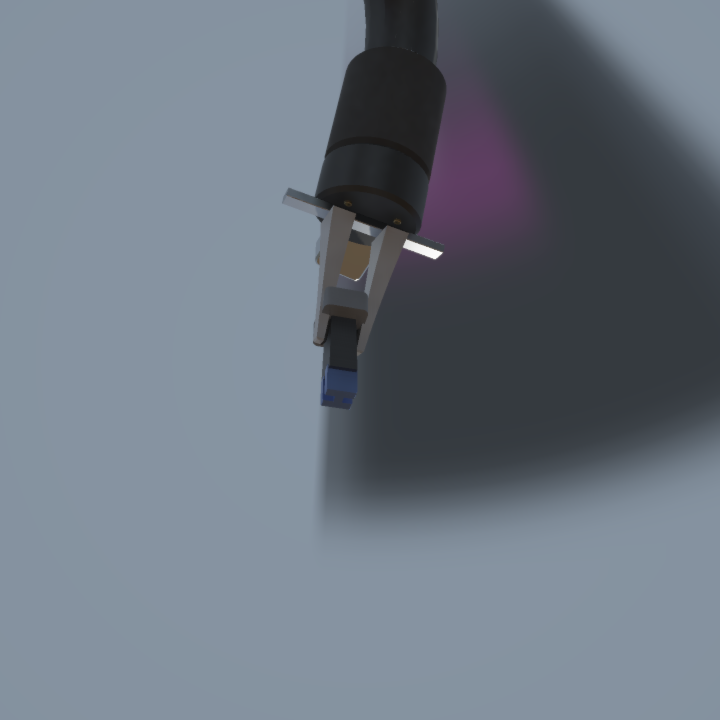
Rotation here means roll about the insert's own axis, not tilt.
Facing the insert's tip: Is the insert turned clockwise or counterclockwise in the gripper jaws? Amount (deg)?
8.6° counterclockwise
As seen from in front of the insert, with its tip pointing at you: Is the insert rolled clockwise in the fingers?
no
